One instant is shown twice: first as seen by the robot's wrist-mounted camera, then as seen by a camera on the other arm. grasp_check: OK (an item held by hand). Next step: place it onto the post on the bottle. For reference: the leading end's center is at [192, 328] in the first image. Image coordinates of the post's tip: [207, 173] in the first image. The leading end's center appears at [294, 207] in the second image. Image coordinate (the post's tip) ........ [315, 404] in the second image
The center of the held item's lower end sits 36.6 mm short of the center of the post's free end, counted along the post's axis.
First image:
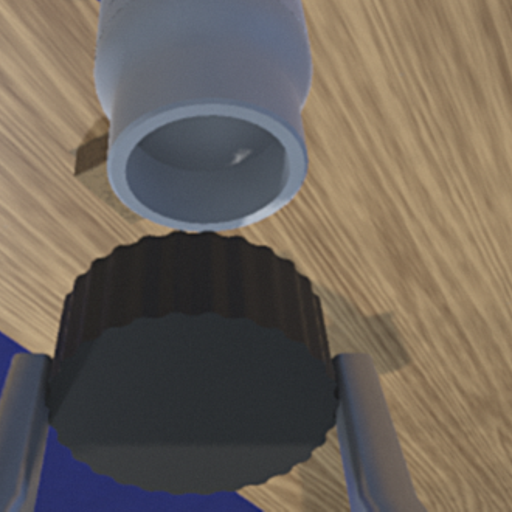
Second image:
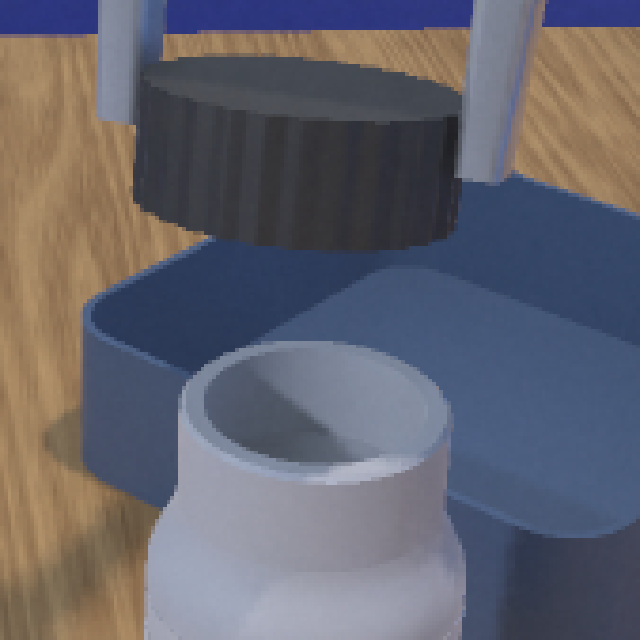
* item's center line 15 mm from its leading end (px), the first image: [192, 393]
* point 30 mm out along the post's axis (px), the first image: [213, 288]
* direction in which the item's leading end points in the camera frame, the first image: [0.00, -0.57, 0.82]
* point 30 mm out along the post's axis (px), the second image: [325, 241]
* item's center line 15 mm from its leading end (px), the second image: [303, 113]
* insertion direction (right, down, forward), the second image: [-0.03, 0.88, 0.47]
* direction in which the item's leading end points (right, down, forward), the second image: [-0.08, 0.96, 0.28]
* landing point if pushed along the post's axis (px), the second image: [283, 408]
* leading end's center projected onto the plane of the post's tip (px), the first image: [188, 184]

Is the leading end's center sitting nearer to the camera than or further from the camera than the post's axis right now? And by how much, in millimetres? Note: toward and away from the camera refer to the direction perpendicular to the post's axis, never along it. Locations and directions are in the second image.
nearer, 2.1 mm

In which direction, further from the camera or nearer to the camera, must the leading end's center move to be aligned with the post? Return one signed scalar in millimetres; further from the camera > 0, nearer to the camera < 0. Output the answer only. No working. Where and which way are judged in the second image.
2.1

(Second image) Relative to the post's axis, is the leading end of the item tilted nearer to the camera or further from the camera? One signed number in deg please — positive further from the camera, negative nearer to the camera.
-12

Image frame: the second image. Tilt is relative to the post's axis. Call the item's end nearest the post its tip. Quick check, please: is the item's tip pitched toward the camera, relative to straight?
Yes
